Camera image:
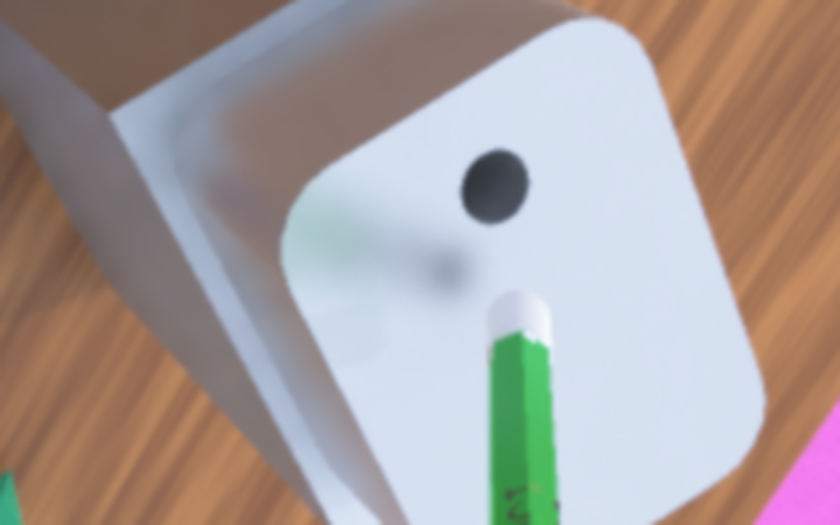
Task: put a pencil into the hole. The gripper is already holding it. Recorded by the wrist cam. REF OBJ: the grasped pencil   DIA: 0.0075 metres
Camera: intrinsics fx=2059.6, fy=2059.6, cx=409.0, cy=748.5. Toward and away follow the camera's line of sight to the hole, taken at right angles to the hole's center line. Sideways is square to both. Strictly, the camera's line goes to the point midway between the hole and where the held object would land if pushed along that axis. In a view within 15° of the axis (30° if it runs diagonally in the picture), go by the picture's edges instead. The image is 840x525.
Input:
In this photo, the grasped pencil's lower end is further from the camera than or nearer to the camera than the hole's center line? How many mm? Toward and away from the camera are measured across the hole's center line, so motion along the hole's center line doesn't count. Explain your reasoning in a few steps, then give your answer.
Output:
Leading end at [517, 317], hole at [495, 187]
Gap along the axis ≈ 8.4 mm
Pushed straight in, it lands at [487, 295]
Its miss has a component of 53.0 px further from the camera
Scale that way ≈ 7.11 px/mm
Offset = 53.0 / 7.11 = 7.5 mm
Final answer: further, 7.5 mm

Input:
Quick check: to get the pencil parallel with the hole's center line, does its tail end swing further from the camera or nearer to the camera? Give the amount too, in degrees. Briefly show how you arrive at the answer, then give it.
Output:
Leading end at [517, 317]
50 mm back along its center line: [522, 496]
If it were straight, that would be at [731, 475]
The difference has a component of 131.2 px nearer to the camera
At about 7.93 px/mm, that's 131.2 / 7.93 = 16.5 mm
Its tail end leans asin(16.5 / 50) = 19° that way, so its leading end points further from the camera
Final answer: further, 19°

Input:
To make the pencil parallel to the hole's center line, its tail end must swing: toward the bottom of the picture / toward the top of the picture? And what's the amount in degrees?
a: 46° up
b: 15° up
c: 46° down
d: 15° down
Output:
b

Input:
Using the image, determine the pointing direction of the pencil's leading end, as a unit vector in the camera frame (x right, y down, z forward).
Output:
[0.03, -0.53, 0.85]
